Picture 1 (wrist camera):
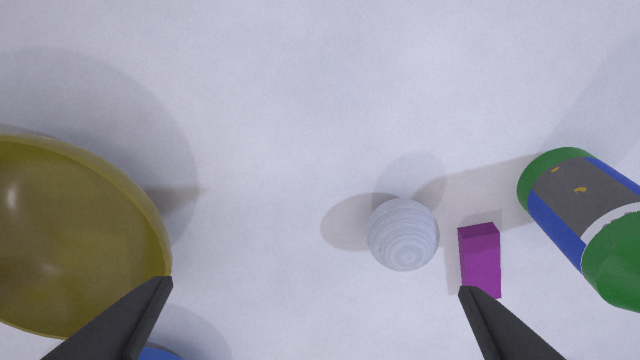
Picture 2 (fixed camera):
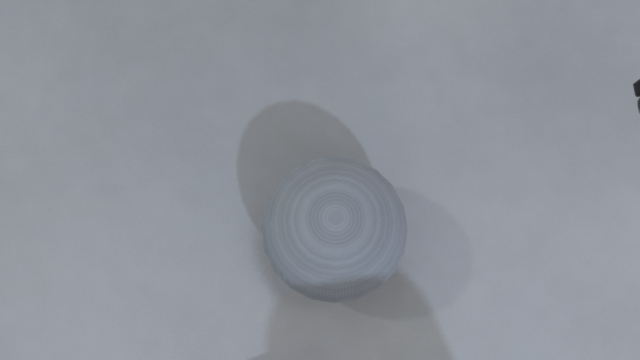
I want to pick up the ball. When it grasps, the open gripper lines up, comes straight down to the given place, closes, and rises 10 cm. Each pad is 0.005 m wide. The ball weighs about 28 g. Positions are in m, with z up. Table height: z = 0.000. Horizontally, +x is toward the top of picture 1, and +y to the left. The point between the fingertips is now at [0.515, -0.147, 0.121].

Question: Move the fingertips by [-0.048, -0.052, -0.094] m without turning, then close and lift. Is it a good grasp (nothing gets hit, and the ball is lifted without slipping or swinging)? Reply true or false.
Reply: true

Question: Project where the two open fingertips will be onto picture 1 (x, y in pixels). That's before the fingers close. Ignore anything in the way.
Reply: [329, 233] and [483, 238]

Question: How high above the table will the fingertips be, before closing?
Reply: 0.027 m

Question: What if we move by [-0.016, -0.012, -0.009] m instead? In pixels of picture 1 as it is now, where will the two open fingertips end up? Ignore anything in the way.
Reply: [221, 295] and [475, 303]

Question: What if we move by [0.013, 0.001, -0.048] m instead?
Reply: [206, 177] and [426, 184]

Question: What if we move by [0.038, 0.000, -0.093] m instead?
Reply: [226, 92] and [413, 98]

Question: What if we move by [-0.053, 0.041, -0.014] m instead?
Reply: [109, 352] and [329, 358]

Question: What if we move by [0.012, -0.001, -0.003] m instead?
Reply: [171, 244] and [463, 254]

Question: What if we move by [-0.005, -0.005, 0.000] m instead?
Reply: [189, 291] and [470, 300]
